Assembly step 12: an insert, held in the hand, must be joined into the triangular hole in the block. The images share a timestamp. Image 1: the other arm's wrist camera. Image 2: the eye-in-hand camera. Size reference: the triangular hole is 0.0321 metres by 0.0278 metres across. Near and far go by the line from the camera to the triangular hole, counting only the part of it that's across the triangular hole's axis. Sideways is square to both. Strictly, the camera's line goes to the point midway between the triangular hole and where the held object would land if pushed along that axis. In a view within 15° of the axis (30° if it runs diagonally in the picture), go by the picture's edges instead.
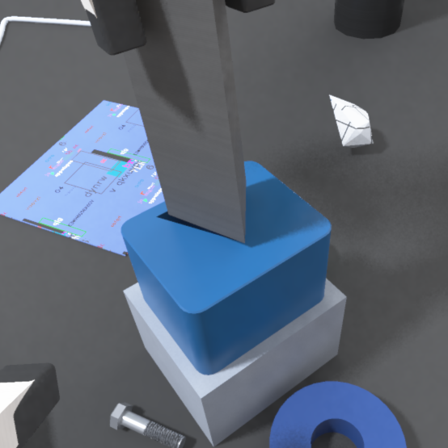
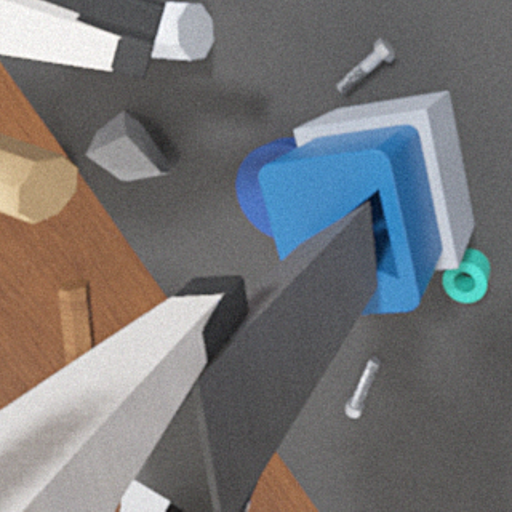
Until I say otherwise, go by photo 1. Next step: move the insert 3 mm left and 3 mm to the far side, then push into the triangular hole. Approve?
Not yet. Tilt the insert's back end 2° right, pivoting on its tip. Turn it 7° counterclockwise, as seen from its back end. Then make that move, and push it straight in.
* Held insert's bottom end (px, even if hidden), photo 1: [220, 213]
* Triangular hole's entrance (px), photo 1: [210, 210]
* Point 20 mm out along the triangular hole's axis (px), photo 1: [204, 164]
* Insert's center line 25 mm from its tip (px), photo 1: [209, 152]
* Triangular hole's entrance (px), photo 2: [363, 237]
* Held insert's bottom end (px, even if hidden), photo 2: [349, 243]
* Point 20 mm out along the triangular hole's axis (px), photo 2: [338, 266]
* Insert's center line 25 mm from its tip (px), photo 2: [317, 280]
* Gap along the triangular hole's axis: 2 mm
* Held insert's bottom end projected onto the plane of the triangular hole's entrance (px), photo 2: [351, 241]
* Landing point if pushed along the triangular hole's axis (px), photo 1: [220, 216]
